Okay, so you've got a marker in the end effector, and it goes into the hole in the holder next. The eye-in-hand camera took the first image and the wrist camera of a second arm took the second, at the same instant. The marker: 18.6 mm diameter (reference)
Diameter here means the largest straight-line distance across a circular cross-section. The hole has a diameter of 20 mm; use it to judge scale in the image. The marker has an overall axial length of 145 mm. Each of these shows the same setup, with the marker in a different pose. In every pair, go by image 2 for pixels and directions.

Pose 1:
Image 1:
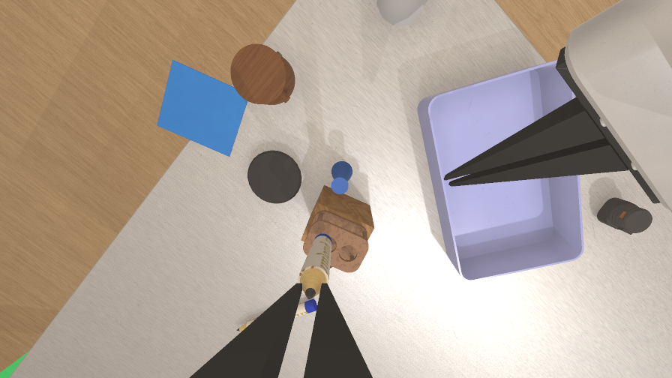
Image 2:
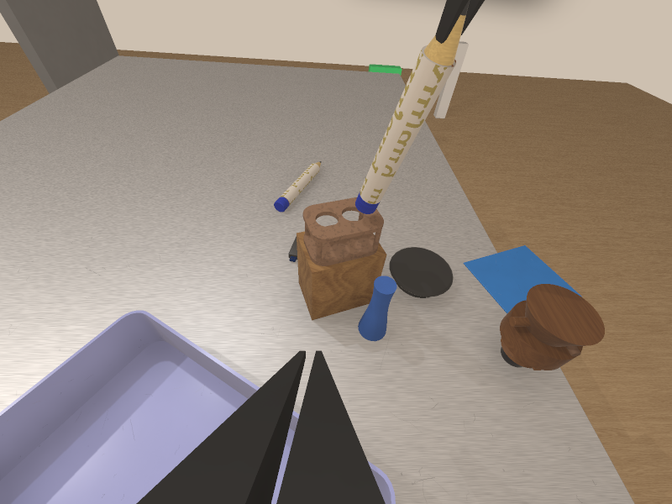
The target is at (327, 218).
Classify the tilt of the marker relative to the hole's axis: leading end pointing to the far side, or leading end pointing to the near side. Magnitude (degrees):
far side, 13°
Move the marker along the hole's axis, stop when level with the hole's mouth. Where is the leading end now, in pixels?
(363, 217)

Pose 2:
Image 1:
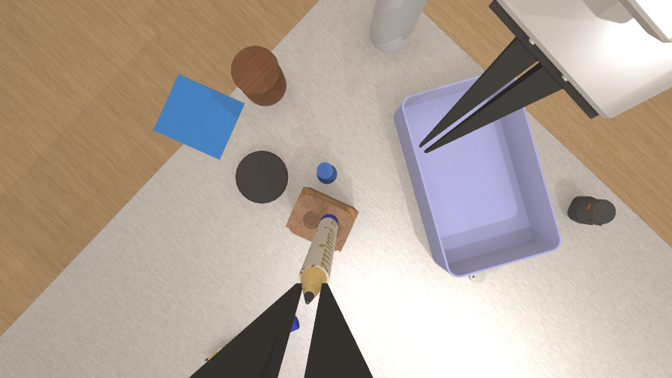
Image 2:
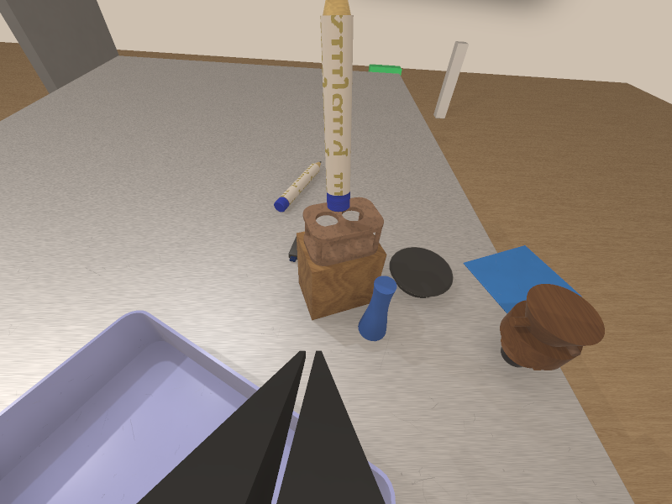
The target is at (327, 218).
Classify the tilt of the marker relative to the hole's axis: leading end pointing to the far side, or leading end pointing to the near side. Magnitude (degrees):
near side, 9°
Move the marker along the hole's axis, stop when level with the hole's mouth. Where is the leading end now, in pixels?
(337, 222)

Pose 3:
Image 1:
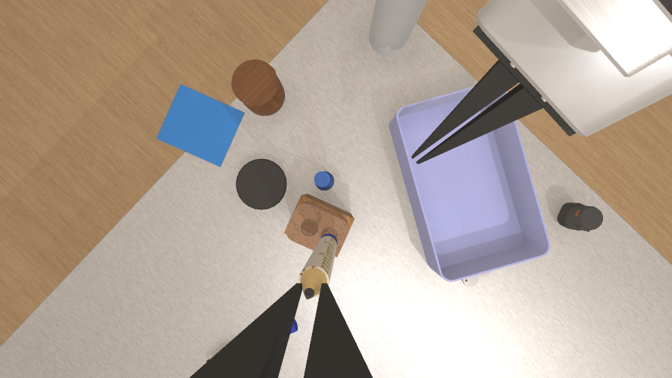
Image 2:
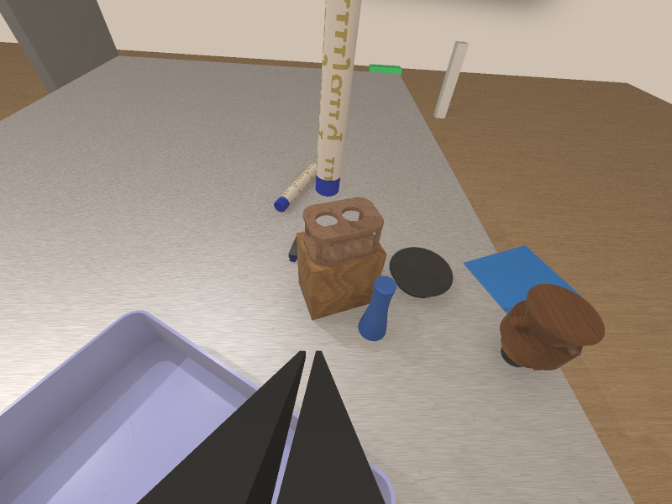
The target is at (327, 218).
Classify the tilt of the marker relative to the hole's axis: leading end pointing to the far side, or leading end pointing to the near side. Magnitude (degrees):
near side, 2°
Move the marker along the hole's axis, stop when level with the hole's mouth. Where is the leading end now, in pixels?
(325, 217)
